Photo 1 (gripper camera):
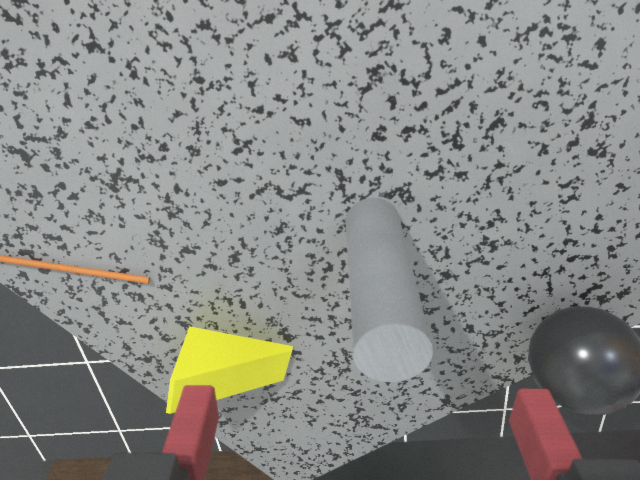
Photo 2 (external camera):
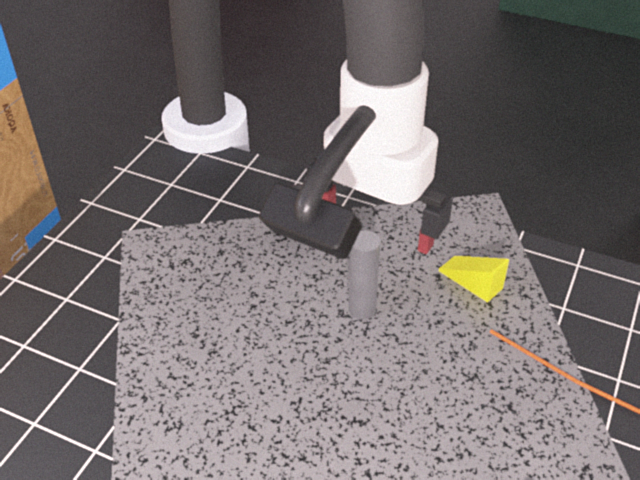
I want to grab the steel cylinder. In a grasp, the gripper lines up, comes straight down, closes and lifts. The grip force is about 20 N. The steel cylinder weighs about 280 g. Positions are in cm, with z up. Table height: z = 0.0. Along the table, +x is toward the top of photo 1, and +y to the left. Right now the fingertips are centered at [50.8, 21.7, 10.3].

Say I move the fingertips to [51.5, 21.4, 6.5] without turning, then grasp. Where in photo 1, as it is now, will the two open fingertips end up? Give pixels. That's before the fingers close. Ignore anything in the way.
[247, 287] and [488, 289]

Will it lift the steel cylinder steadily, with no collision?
No.
